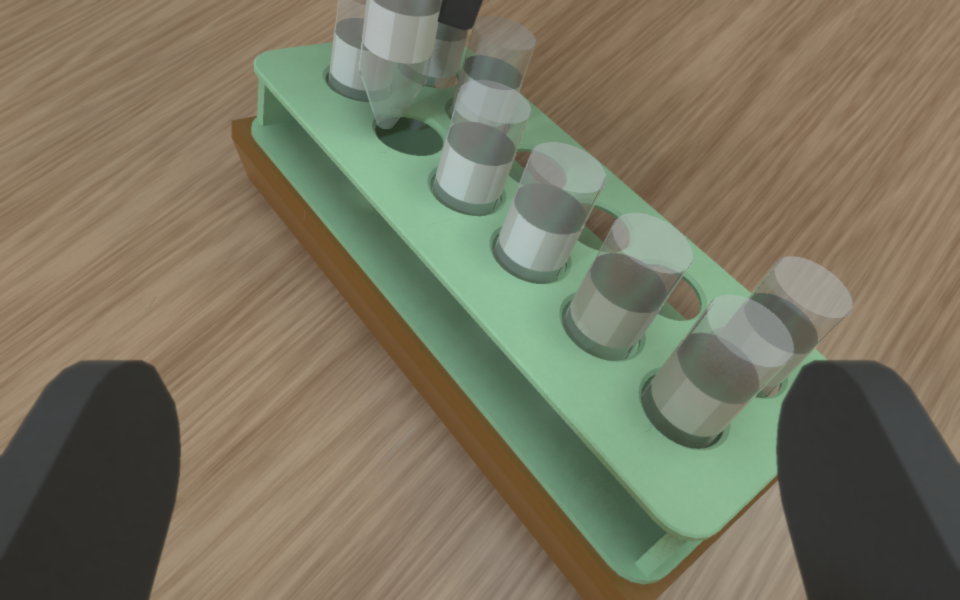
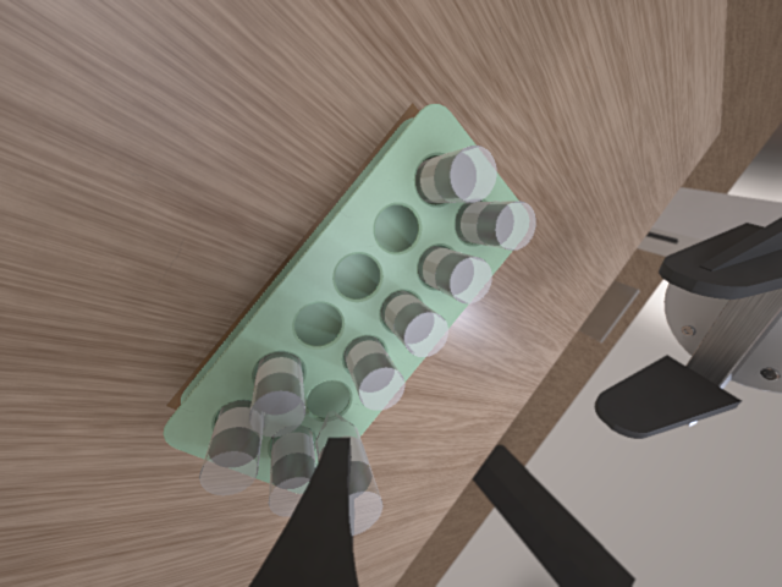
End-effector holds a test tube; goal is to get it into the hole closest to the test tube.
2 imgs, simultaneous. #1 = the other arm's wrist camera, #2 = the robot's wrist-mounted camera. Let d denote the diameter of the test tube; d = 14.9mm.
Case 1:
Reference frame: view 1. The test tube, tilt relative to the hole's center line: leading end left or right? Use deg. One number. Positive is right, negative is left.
2

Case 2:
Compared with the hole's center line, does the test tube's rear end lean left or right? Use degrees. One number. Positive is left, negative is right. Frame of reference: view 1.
2

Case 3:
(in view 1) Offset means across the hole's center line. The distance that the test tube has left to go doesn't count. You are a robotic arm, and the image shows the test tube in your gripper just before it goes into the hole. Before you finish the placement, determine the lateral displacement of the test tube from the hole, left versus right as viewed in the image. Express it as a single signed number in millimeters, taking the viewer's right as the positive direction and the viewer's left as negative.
-6.1 mm

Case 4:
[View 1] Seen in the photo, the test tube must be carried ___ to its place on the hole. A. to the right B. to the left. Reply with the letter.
A

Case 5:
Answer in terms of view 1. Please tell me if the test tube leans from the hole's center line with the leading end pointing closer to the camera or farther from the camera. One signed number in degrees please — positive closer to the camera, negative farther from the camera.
-1
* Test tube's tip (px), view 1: (384, 124)
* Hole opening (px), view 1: (410, 131)
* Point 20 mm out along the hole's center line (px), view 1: (428, 54)
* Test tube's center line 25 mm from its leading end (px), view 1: (401, 23)
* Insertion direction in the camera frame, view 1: [-0.26, 0.66, 0.70]
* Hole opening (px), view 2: (329, 401)
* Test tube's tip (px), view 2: (331, 415)
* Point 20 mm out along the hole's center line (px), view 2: (337, 437)
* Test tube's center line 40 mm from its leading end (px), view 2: (355, 511)
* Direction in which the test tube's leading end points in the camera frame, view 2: [-0.33, -0.29, 0.90]
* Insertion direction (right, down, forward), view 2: [-0.31, -0.26, 0.91]
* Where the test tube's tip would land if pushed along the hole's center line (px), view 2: (331, 414)
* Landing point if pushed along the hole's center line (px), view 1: (384, 125)
